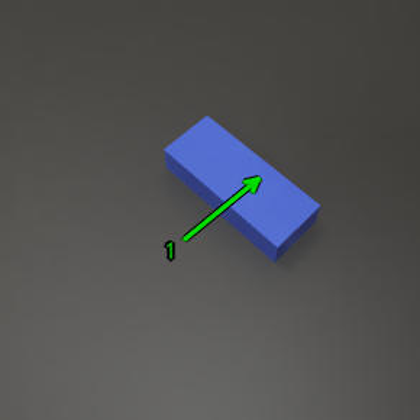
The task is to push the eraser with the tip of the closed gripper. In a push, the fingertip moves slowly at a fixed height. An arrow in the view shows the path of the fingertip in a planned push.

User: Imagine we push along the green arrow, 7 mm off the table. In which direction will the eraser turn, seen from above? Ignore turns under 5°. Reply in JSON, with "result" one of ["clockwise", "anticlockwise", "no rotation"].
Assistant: {"result": "anticlockwise"}
